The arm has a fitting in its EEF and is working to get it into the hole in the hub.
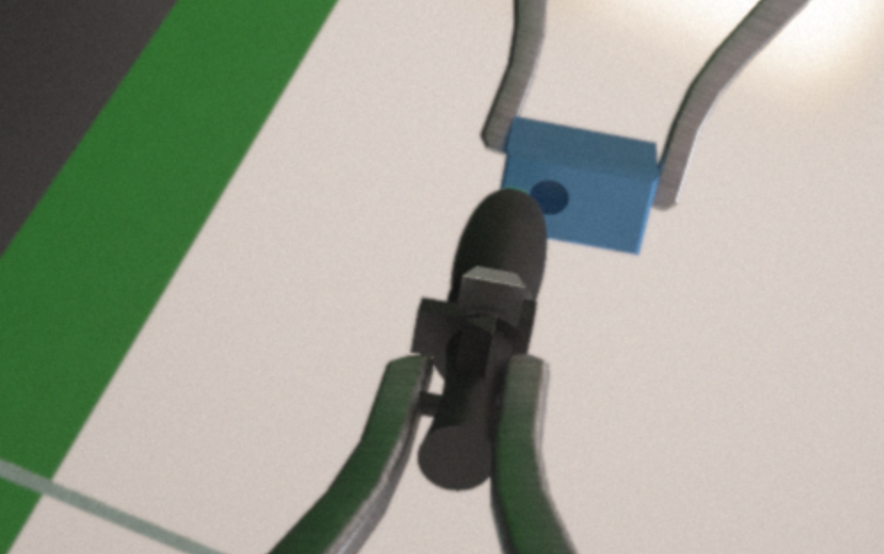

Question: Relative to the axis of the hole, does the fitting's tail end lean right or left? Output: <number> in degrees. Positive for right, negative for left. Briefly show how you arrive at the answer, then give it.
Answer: Tip at x=513, y=202
50 mm back along its center line: x=477, y=362
If it were straight, that would be at x=478, y=374
The difference has a component of 2.4 px left
At about 6.98 px/mm, that's 2.4 / 6.98 = 0.3 mm
Its tail end leans asin(0.3 / 50) = 0° that way
Final answer: 0
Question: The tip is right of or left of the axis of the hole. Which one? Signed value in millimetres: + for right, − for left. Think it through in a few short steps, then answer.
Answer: Tip at x=513, y=202, hole at x=549, y=197
Gap along the axis ≈ 6.3 mm
Pushed straight in, it lands at x=516, y=186
Its miss has a component of 34.1 px left
Scale that way ≈ 5.2 px/mm
Offset = 34.1 / 5.2 = 6.6 mm
Final answer: -6.6
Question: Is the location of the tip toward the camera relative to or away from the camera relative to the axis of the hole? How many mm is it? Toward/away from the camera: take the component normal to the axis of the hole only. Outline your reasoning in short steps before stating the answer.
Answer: Tip at x=513, y=202, hole at x=549, y=197
Gap along the axis ≈ 6.3 mm
Pushed straight in, it lands at x=516, y=186
Its miss has a component of 5.7 px toward the camera
Scale that way ≈ 4.58 px/mm
Offset = 5.7 / 4.58 = 1.2 mm
Final answer: 1.2 mm toward
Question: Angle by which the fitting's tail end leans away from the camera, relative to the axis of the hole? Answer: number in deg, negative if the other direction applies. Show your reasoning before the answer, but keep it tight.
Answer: Tip at x=513, y=202
50 mm back along its center line: x=477, y=362
If it were straight, that would be at x=478, y=374
The difference has a component of 12.1 px toward the camera
At about 5.73 px/mm, that's 12.1 / 5.73 = 2.1 mm
Its tail end leans asin(2.1 / 50) = 2° that way, so its tip points away from the camera
Final answer: -2
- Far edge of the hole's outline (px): x=546, y=214
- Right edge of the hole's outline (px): x=568, y=200
